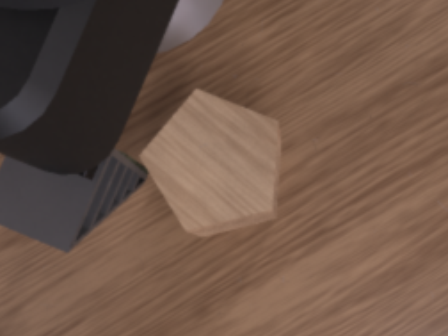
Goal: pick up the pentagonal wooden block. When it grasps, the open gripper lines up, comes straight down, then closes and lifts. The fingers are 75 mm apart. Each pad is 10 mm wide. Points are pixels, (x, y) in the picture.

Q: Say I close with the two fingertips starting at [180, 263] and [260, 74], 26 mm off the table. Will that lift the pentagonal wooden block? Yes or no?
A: Yes
